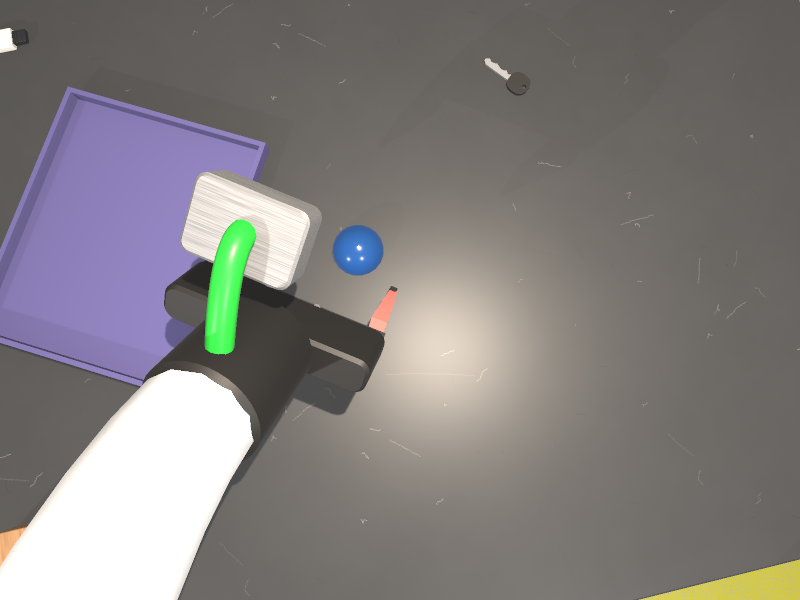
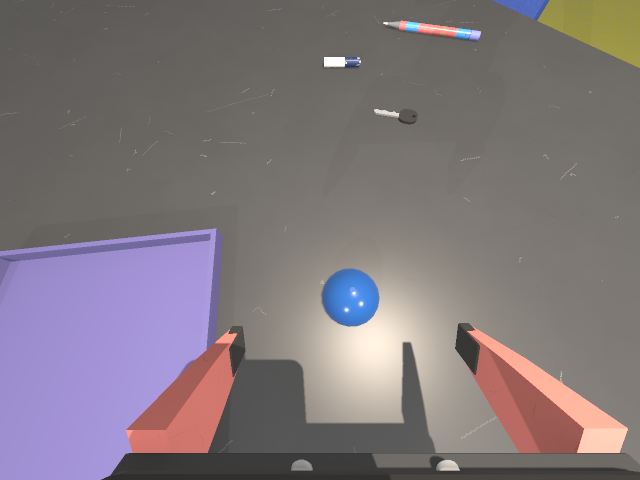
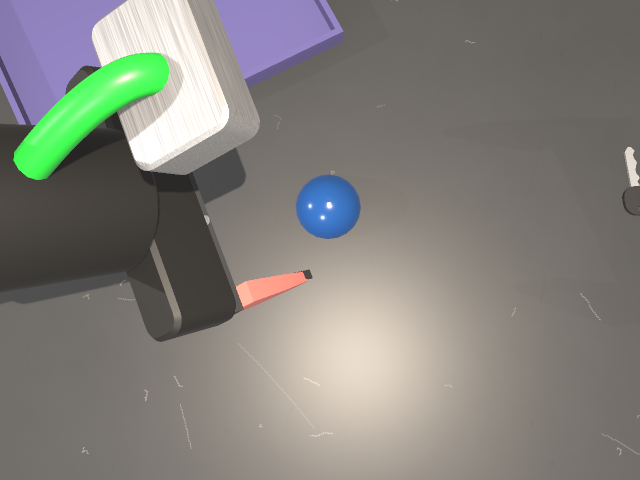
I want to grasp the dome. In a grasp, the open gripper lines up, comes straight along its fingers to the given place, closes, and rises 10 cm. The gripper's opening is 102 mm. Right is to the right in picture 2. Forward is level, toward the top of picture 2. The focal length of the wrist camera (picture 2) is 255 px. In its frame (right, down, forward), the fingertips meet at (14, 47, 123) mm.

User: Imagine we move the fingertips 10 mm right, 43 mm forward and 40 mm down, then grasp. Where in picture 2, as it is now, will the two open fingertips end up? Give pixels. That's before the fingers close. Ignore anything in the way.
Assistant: (283, 277) and (429, 274)

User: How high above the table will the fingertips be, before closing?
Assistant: 24 mm

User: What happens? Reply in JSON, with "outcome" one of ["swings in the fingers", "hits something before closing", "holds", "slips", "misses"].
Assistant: {"outcome": "slips"}

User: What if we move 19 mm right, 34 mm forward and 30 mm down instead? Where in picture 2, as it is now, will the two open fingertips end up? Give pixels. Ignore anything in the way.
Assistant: (294, 286) and (453, 283)

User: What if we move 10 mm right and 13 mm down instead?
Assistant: (270, 340) and (463, 338)

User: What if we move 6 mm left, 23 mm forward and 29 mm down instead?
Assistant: (253, 303) and (416, 301)
